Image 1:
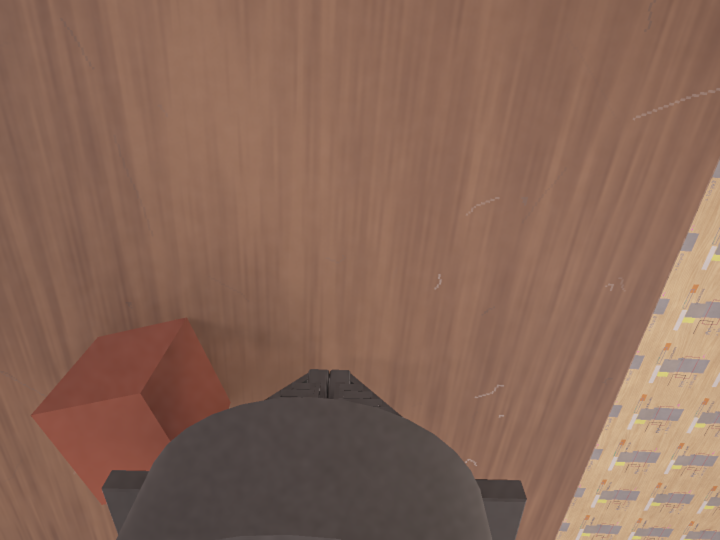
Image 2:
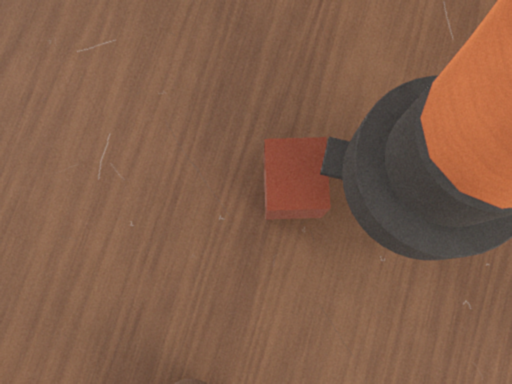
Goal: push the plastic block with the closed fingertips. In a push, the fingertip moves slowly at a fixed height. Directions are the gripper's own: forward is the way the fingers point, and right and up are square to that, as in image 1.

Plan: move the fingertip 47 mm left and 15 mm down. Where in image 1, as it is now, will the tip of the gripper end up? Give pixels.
[198, 407]

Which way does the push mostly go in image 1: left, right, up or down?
left

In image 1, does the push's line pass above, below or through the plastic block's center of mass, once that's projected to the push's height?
Below it

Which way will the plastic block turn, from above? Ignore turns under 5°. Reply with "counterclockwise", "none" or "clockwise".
clockwise
